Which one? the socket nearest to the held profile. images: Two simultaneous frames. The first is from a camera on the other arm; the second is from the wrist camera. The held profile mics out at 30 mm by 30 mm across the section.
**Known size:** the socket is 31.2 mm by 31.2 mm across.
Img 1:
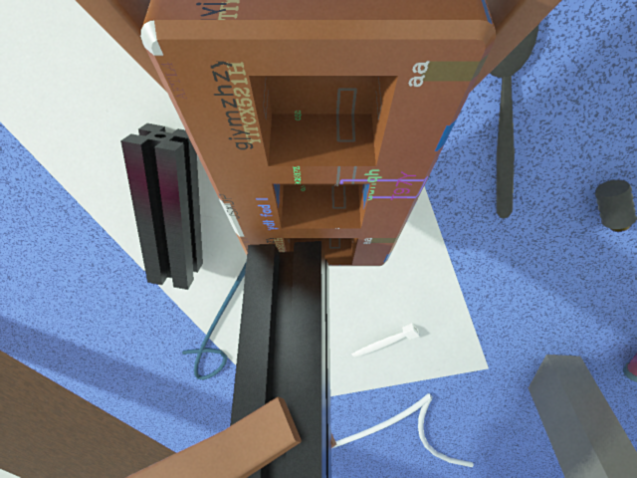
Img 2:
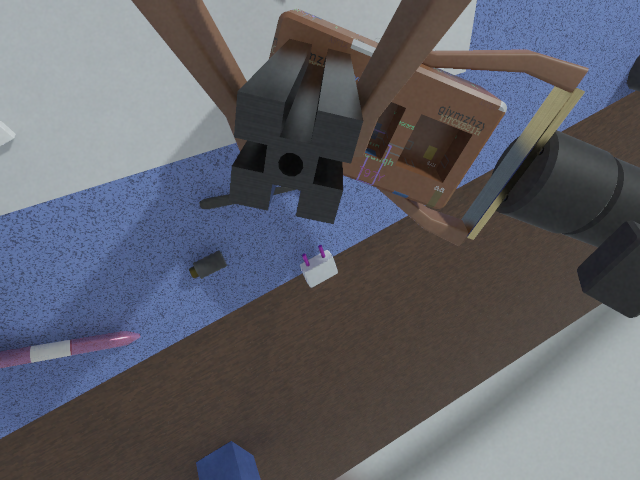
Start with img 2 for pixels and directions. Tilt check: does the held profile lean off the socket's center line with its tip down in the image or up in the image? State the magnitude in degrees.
0°

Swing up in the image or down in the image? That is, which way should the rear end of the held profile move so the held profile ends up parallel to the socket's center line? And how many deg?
0°

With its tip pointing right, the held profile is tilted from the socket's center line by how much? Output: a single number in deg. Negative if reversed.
-1

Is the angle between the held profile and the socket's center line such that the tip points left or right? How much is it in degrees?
left, 1°

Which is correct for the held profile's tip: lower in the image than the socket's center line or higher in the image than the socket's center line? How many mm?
higher, 10 mm

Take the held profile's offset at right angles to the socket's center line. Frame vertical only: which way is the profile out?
Toward the top

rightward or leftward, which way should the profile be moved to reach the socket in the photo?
leftward

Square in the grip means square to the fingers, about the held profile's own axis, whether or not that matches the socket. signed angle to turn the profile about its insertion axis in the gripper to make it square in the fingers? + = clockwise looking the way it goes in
-11°

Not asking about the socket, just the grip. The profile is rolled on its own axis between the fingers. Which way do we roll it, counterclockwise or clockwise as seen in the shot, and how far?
Counterclockwise, 11°

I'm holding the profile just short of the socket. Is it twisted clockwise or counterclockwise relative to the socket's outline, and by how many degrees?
Counterclockwise, 7 degrees.

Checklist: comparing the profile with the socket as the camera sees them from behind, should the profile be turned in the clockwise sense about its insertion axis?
Yes
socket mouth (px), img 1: (320, 252)
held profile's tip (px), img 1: (291, 257)
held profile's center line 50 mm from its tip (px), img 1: (286, 380)
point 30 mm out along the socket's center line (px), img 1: (320, 318)
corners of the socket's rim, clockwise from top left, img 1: (283, 238), (358, 238), (352, 264), (289, 264)
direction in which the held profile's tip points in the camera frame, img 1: [0.00, -0.90, 0.44]
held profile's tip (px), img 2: (313, 79)
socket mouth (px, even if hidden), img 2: (297, 98)
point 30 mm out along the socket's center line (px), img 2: (290, 114)
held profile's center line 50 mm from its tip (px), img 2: (306, 105)
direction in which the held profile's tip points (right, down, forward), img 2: [0.04, -0.58, 0.82]
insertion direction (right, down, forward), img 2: [0.06, -0.57, 0.82]
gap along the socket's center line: 4 mm
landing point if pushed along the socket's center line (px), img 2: (314, 77)
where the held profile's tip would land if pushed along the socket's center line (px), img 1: (291, 248)
